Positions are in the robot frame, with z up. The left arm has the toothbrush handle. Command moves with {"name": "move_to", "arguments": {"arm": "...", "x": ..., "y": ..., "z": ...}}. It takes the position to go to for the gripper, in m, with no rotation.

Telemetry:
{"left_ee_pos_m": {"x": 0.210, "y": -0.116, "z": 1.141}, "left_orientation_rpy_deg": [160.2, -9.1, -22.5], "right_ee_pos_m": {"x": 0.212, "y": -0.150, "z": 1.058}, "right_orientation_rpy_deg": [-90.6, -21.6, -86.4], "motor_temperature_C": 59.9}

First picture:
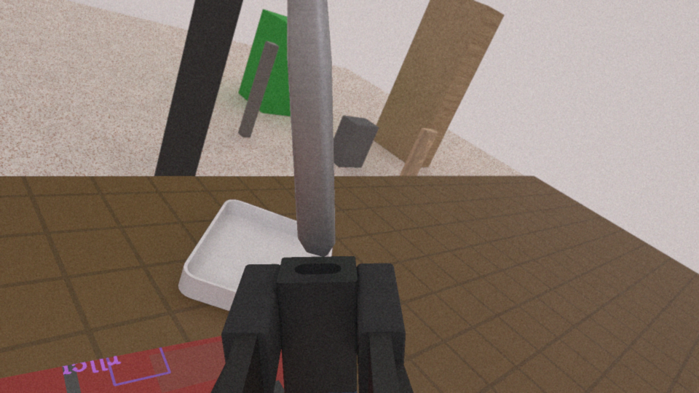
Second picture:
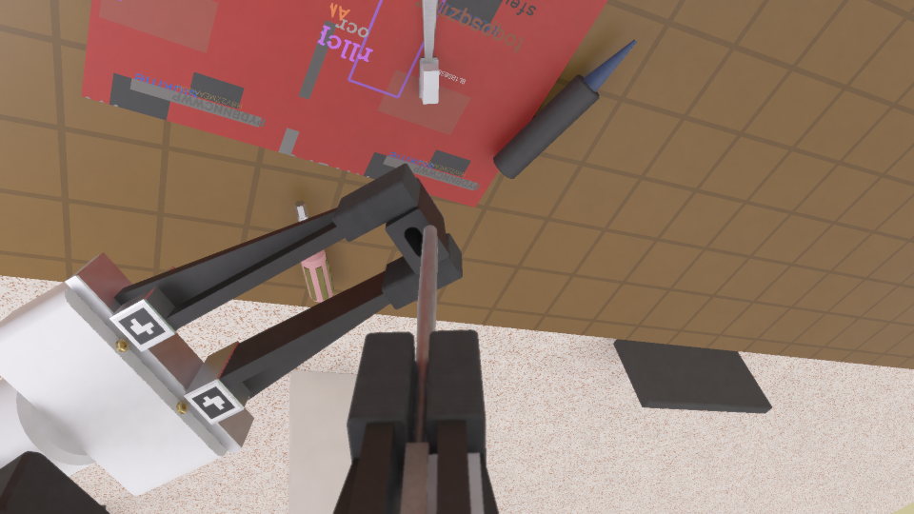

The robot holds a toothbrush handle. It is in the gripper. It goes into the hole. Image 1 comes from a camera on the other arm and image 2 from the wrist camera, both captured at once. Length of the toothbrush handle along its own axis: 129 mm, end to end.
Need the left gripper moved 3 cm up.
{"name": "move_to", "arguments": {"arm": "left", "x": 0.210, "y": -0.116, "z": 1.171}}
